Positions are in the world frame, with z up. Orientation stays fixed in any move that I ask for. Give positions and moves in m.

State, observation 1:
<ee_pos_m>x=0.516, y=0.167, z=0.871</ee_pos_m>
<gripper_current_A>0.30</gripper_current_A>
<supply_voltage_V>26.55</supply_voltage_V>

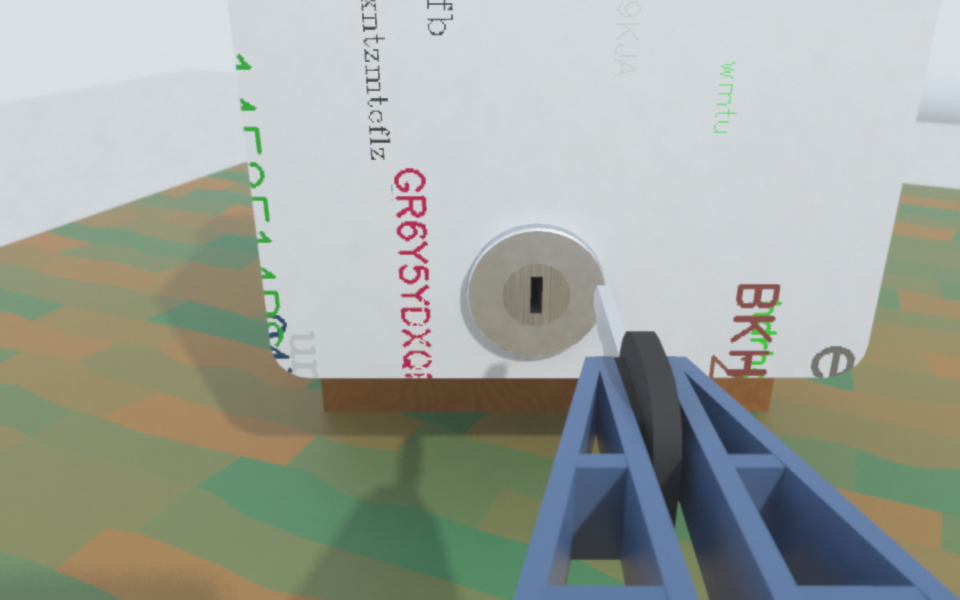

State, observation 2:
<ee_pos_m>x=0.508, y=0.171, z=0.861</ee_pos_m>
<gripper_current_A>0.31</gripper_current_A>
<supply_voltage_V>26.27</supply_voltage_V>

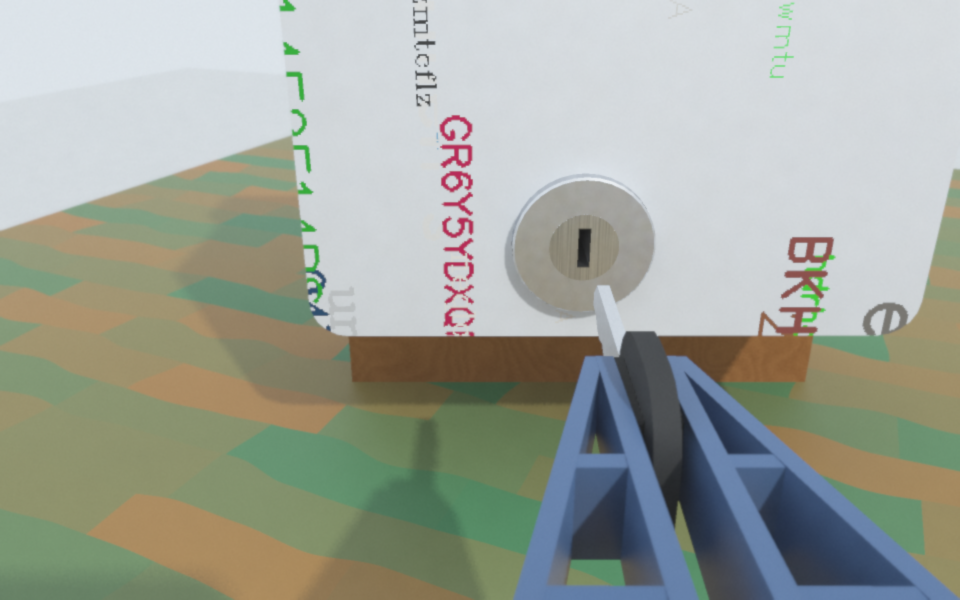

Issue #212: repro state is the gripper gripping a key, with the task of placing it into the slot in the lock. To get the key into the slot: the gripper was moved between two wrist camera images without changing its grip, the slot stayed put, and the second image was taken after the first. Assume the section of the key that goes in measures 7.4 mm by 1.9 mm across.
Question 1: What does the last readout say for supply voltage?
26.27 V

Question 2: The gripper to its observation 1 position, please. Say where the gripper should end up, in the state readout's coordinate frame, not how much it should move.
x=0.516, y=0.167, z=0.871
